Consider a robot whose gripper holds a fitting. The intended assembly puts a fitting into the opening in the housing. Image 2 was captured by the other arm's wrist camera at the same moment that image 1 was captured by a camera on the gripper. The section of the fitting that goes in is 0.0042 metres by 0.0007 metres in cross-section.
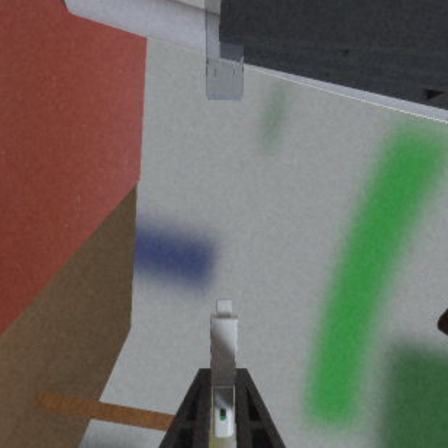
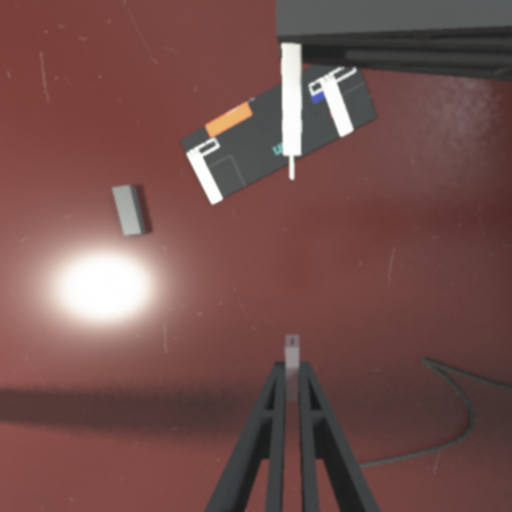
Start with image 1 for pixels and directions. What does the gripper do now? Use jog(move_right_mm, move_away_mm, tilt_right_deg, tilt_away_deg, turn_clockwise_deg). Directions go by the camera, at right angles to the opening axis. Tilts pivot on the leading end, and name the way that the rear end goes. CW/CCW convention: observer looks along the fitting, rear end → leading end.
jog(0.0, -0.1, 0, 0, 0)

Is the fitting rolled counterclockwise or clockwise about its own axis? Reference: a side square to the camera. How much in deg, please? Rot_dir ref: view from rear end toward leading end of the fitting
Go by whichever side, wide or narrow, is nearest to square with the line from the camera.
Unclear from this view: somewhere between 32.0° clockwise and 16.0° counterclockwise. I'd look again from closer, or from another side.
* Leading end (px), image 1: [224, 299]
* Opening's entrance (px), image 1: [224, 97]
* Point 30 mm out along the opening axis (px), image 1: [224, 231]
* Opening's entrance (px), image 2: [292, 341]
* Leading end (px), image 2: [292, 178]
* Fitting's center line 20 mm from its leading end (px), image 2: [292, 79]
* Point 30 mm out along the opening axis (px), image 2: [292, 253]
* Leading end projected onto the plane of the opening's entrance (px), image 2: [292, 341]
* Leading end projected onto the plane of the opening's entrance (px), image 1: [224, 97]
